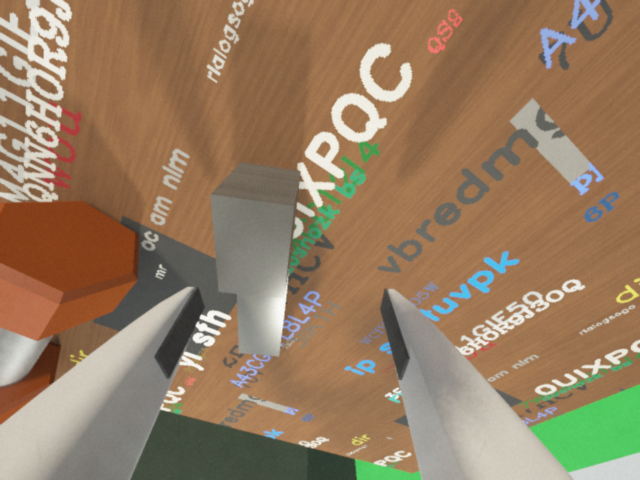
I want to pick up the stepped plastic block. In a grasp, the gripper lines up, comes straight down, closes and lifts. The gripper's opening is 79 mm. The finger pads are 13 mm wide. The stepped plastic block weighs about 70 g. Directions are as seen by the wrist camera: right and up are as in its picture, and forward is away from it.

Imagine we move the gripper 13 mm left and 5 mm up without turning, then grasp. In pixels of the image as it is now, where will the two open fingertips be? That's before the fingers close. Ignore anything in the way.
[172, 285] and [352, 287]

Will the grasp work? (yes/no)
yes
